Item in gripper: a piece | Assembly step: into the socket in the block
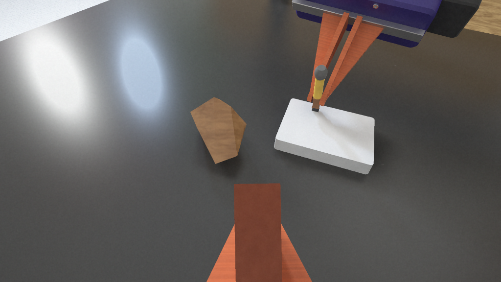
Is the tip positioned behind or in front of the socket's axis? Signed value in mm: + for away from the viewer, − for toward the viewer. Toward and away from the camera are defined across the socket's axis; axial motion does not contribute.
-1.3
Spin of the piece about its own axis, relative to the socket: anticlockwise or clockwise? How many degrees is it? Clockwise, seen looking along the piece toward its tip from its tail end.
Can't tell exactly from this view: somewhere between 41° clockwise and 25° anticlockwise. A closer look or another angle would help.
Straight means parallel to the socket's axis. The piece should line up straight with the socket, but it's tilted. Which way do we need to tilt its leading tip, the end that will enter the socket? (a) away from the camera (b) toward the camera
b
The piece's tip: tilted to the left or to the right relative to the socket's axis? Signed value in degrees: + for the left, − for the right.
-5
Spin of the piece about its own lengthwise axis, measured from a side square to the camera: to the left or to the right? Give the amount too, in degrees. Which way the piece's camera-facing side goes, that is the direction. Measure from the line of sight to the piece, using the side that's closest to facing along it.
Hard to tell from this view: probably between 22° left and 44° right. A closer look or another angle would help.
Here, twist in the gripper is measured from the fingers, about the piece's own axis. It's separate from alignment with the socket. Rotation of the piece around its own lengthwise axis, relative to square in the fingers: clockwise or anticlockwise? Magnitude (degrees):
Hard to tell from this view: somewhere between 48° clockwise and 18° anticlockwise. I'd look again from closer, or from another side.
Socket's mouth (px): [315, 109]
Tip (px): [315, 109]
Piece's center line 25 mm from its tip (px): [318, 91]
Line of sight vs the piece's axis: 41°
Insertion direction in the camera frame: [-0.07, 0.72, 0.69]
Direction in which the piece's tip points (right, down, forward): [0.09, 0.56, 0.82]
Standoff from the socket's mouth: 1.1 mm
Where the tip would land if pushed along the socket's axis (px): [315, 110]
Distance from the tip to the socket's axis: 1.3 mm
